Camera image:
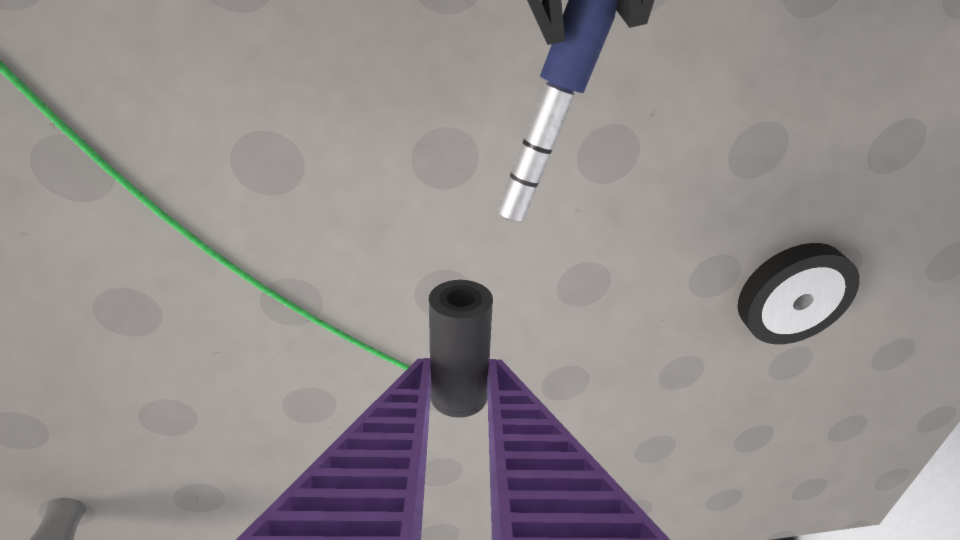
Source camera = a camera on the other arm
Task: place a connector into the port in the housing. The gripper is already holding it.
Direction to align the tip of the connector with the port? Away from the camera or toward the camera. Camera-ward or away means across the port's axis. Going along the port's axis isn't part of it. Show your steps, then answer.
Tip at (508, 218), port at (460, 298)
Gap along the axis ≈ 22.0 mm
Pushed straight in, it lands at (503, 298)
Its miss has a component of 1.6 px away from the camera
Scale that way ≈ 2.52 px/mm
Offset = 1.6 / 2.52 = 0.6 mm
Final answer: Toward

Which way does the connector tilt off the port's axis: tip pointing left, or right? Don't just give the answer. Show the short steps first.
Tip at (508, 218)
30 mm back along its center line: (561, 84)
If it were straight, that would be at (518, 80)
The difference has a component of 45.6 px right
At about 5.15 px/mm, that's 45.6 / 5.15 = 8.9 mm
Its rear end leans asin(8.9 / 30) = 17° that way, so its tip points left
Final answer: Left

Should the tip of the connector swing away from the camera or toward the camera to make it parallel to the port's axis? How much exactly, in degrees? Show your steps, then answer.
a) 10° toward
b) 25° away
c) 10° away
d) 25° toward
If it were straight, the connector would be seen about 61° from end-on
It's seen about 71° from end-on
Its rear end leans 71 - 61 = 10° away from the camera, so its tip points toward the camera
Final answer: c

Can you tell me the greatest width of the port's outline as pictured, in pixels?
29

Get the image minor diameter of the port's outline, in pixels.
17

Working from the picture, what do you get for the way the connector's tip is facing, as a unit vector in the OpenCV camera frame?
[-0.33, 0.85, 0.41]

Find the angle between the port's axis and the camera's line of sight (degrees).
53
